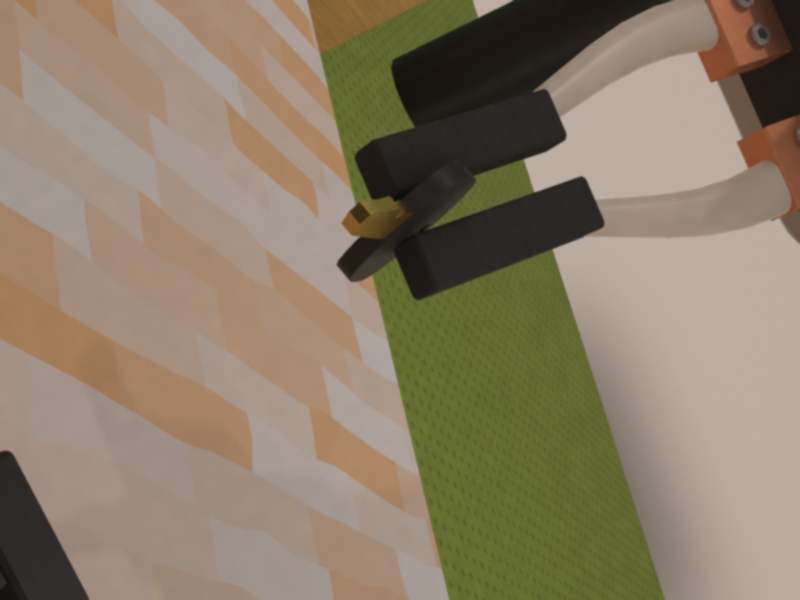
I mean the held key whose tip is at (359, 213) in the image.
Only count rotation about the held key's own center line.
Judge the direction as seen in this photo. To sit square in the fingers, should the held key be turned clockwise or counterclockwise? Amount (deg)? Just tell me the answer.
18° clockwise
